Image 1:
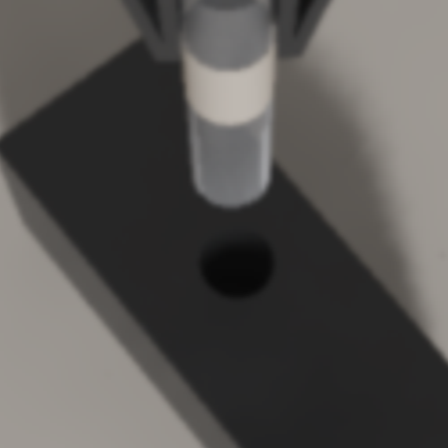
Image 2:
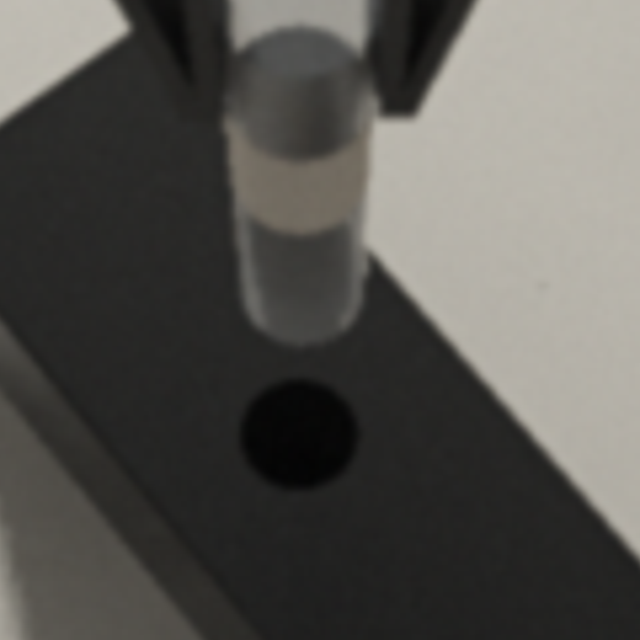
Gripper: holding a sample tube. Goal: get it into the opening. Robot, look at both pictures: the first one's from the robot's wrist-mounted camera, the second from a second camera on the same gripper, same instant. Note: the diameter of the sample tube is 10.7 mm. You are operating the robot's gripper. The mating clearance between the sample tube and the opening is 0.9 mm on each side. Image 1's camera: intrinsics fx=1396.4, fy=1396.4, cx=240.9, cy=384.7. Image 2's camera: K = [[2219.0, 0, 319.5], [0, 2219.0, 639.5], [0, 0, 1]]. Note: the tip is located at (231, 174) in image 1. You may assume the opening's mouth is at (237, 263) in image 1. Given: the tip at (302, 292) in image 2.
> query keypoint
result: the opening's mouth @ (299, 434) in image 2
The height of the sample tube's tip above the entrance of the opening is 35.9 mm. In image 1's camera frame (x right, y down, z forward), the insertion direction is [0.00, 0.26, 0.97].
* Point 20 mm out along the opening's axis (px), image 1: (236, 217)
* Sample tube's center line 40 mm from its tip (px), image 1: (228, 19)
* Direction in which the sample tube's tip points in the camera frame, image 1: [0.00, 0.29, 0.96]
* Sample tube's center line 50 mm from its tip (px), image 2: (297, 5)
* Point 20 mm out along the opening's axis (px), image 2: (297, 360)
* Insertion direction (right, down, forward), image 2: [0.00, 0.26, 0.96]
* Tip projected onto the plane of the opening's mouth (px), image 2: (305, 435)
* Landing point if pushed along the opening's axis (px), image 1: (233, 262)

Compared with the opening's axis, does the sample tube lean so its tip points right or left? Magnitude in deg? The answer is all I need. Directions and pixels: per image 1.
0°

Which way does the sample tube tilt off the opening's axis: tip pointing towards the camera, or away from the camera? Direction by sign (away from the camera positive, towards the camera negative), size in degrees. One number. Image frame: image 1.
-2

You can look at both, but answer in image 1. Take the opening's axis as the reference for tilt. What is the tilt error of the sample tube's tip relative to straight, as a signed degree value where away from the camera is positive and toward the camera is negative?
-2°

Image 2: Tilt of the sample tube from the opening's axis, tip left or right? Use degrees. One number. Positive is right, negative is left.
0
